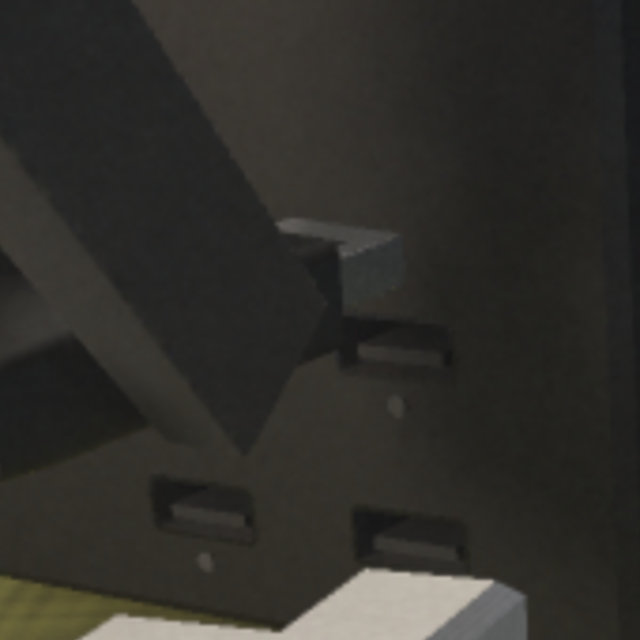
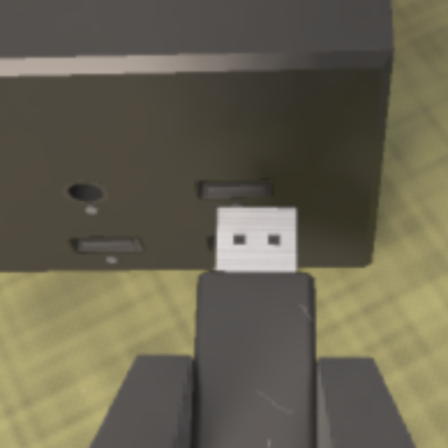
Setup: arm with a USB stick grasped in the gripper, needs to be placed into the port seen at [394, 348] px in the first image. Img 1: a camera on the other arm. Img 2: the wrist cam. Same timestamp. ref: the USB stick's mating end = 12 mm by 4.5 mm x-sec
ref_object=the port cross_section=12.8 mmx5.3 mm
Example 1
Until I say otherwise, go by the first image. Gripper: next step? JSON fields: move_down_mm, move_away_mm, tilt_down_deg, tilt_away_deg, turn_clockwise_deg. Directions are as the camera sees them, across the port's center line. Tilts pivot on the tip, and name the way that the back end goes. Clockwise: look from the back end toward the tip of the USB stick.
{"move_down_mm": 9.4, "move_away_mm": 8.4, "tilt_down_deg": 0, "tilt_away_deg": 0, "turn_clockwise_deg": -4}
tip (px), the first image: [348, 251]
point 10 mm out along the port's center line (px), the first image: [329, 375]
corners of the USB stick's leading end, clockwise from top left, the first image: [291, 216], [404, 233], [406, 286], [293, 268]
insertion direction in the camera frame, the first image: [0.56, -0.37, 0.74]
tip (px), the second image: [257, 214]
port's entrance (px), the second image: [235, 189]
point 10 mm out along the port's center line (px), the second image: [234, 241]
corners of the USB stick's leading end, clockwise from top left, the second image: [217, 206], [297, 207], [295, 221], [218, 220]
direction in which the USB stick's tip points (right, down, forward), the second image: [0.01, -0.90, 0.43]
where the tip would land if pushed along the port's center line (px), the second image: [258, 150]
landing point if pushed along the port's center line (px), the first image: [424, 223]
